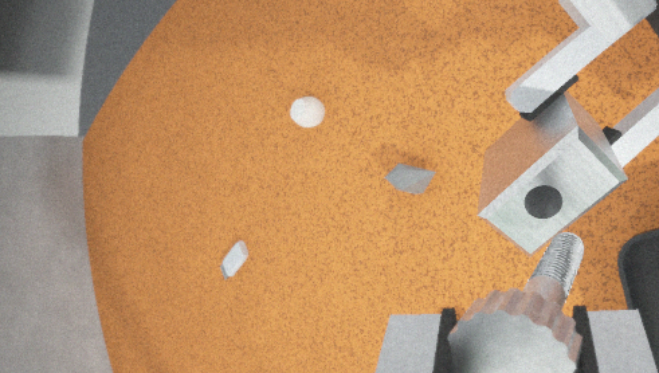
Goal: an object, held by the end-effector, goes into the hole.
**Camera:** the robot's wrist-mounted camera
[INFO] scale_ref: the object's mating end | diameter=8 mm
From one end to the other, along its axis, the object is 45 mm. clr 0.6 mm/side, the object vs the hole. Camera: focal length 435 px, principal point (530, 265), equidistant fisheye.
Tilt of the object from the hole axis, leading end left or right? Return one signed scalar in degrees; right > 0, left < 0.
15
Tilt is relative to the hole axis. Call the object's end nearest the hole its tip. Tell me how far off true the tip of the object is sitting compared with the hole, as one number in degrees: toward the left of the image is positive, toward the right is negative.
-15°
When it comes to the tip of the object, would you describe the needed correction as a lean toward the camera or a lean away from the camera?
Toward
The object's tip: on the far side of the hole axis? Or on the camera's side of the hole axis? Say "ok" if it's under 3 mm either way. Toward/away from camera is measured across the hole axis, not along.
far side
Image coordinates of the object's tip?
(567, 247)
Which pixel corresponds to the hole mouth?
(543, 202)
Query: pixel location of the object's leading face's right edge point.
(584, 246)
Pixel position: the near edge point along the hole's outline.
(540, 185)
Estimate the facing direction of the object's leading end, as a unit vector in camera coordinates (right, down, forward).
[0.26, -0.41, 0.87]
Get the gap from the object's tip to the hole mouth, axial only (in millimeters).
11
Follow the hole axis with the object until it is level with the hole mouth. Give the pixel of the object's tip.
(562, 221)
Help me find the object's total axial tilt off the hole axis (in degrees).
21
